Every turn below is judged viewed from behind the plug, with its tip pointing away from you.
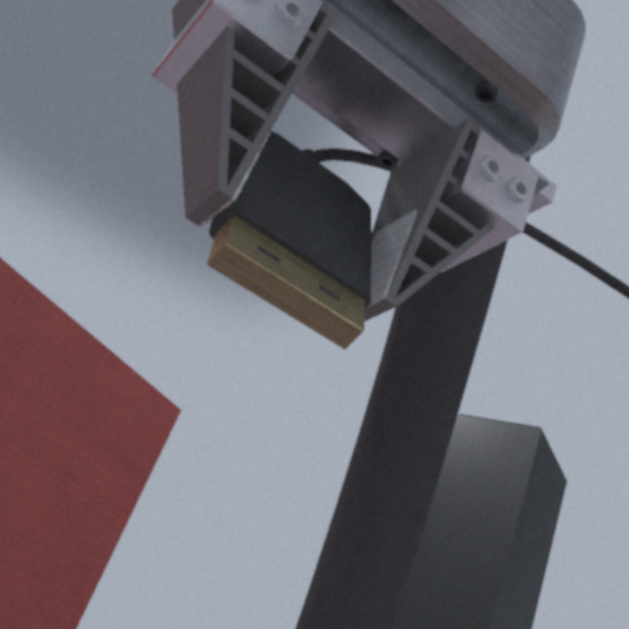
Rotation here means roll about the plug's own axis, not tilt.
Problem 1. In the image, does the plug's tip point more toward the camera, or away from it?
Toward
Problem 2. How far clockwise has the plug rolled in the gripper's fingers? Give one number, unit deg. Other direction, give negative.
0
